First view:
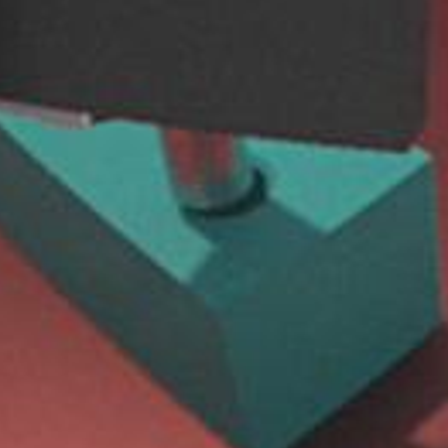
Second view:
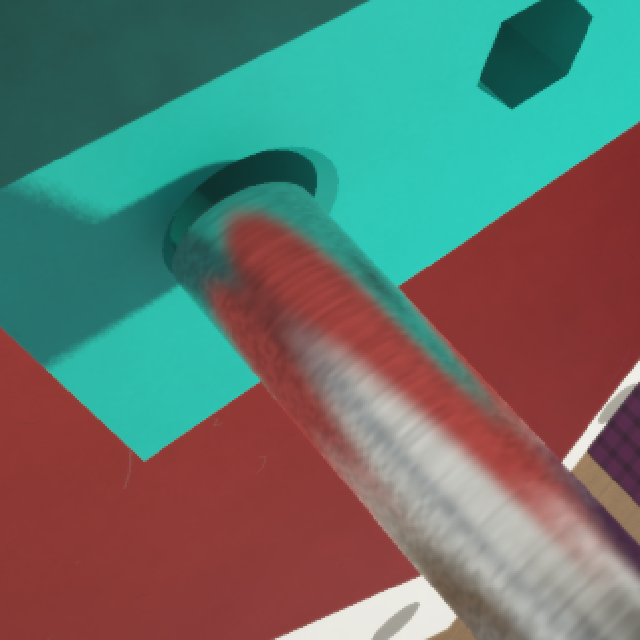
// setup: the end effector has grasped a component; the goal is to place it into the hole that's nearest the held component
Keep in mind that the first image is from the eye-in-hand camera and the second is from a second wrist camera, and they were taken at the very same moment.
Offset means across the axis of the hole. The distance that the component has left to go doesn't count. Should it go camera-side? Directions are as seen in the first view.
No.

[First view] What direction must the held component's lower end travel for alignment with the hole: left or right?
Right

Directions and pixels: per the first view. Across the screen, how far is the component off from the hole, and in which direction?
2 mm to the left
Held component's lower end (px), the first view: (212, 187)
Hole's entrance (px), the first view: (223, 183)
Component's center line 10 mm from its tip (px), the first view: (202, 141)
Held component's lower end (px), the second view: (239, 229)
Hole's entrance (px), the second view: (256, 217)
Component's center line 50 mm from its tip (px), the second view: (577, 610)
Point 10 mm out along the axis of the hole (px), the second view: (312, 279)
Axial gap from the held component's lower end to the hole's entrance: 3 mm
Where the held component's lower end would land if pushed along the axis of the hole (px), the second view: (221, 209)
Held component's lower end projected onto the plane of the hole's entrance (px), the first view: (214, 200)
